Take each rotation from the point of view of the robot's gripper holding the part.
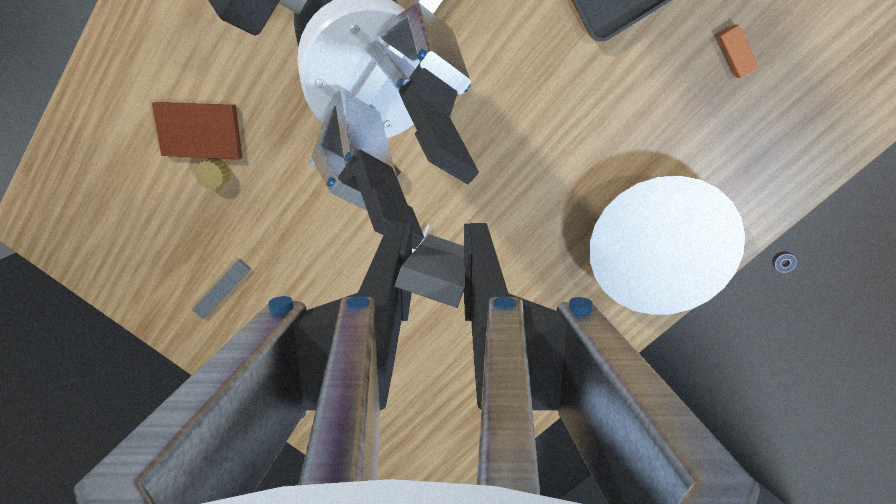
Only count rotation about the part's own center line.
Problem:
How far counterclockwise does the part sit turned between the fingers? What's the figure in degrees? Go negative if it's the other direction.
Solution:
-18.5
